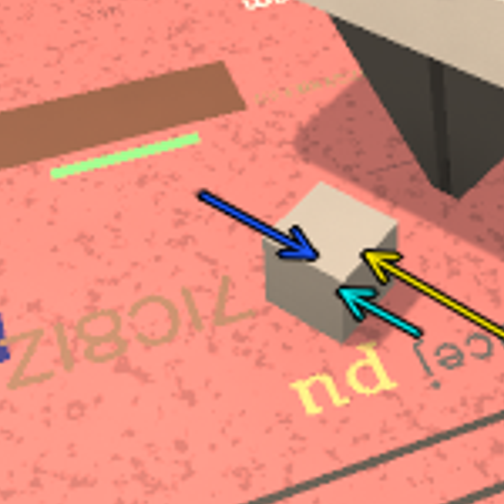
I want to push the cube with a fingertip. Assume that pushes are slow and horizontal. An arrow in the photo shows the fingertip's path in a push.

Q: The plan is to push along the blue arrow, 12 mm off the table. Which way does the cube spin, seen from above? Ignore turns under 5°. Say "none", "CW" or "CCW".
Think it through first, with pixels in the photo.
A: The push goes from (202, 195) to (312, 254).
In the photo, it goes mostly right.
The center of mass is at (331, 261).
The push's line passes through the center of mass.
Pushing right, through the center of mass, slides it with almost no turn.
Answer: none
